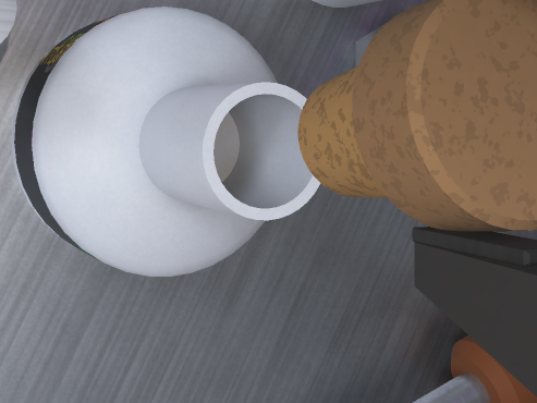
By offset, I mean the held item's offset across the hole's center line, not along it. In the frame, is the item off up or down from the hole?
up

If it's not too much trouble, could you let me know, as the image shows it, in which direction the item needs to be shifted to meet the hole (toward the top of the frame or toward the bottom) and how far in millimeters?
Toward the bottom of the frame, 3.2 mm

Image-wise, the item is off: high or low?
High

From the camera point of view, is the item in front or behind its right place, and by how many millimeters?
In front, 2.1 mm

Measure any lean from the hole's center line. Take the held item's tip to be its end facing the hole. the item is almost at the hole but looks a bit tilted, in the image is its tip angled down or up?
its tip is angled down.

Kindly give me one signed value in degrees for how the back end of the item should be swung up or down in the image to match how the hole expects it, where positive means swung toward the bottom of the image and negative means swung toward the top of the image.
+8°

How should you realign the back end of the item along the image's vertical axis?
Tilt it down
